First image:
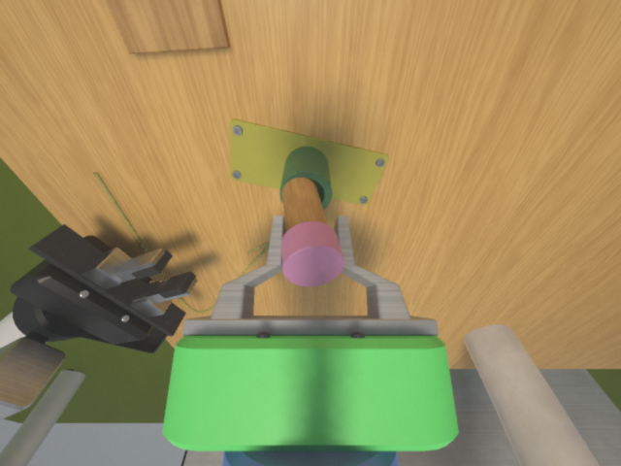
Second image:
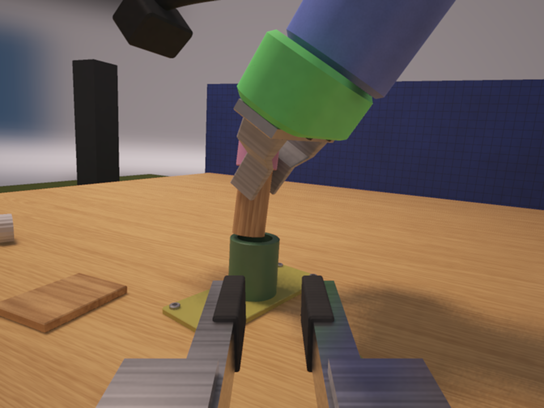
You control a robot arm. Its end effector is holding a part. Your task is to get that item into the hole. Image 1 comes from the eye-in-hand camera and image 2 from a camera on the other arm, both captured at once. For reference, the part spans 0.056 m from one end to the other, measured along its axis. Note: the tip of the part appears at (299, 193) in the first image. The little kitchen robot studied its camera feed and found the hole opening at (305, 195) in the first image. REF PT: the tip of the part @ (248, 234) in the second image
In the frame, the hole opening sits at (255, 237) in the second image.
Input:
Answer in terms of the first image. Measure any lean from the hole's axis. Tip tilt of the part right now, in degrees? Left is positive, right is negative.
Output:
+8°
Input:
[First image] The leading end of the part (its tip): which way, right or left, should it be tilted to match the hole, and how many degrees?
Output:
Right, 8°
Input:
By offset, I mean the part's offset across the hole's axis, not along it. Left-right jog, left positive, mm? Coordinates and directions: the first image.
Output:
-3.6 mm
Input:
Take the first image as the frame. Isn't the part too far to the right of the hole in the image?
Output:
No
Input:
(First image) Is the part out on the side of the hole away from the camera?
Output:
No
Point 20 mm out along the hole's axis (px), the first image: (305, 216)
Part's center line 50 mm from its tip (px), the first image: (312, 257)
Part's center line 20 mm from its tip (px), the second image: (252, 201)
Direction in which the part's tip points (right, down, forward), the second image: [-0.12, 0.99, 0.06]
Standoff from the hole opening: 2.4 mm
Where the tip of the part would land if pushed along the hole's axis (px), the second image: (248, 237)
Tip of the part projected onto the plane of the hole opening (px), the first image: (300, 191)
